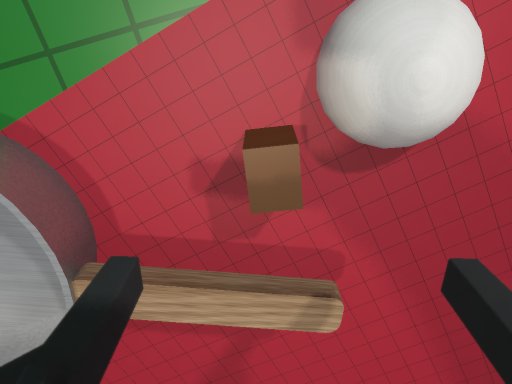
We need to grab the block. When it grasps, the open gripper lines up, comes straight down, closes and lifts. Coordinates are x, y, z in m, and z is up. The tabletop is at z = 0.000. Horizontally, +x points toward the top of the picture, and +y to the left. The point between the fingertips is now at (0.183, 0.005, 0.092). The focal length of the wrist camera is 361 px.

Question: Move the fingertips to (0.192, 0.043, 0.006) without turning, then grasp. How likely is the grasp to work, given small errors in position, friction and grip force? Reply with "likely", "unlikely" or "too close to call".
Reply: too close to call

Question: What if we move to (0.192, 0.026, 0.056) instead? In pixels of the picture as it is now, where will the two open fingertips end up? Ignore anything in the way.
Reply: (112, 195) and (351, 196)

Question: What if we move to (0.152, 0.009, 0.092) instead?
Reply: (142, 346) and (415, 348)
